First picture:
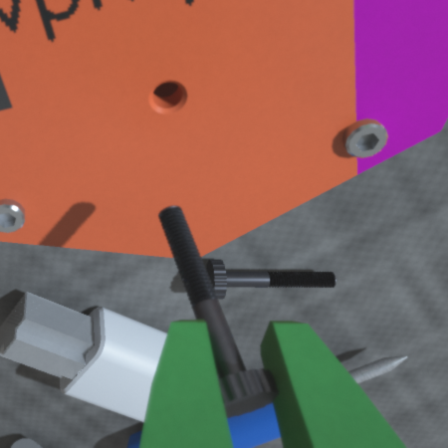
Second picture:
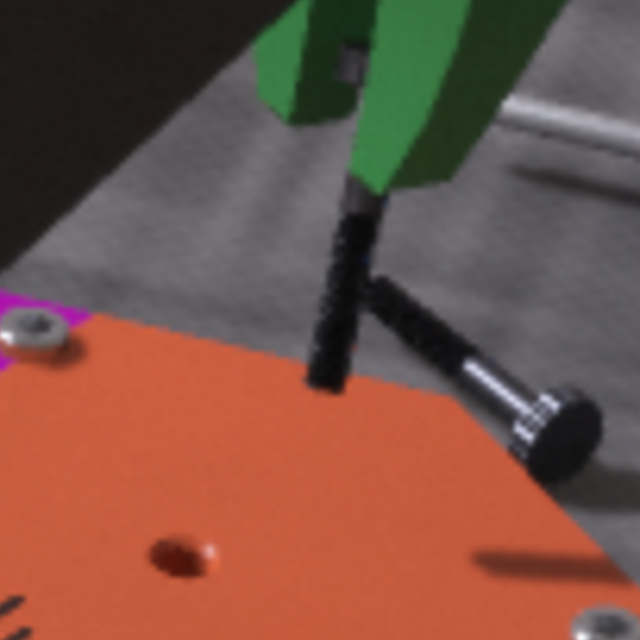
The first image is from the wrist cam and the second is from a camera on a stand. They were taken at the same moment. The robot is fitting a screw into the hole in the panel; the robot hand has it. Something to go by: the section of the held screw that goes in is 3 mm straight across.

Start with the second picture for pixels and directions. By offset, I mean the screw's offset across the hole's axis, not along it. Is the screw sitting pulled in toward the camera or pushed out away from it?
Pushed out away from the camera, 6.1 mm.
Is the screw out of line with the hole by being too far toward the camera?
No
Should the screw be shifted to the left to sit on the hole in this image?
Yes
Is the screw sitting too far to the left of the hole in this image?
No
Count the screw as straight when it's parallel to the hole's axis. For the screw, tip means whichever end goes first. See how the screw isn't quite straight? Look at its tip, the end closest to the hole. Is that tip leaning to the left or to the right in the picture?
Left
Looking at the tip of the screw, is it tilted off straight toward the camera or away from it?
Toward
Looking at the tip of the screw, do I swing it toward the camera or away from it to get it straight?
Away
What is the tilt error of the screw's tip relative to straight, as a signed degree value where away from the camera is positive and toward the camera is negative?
-21°
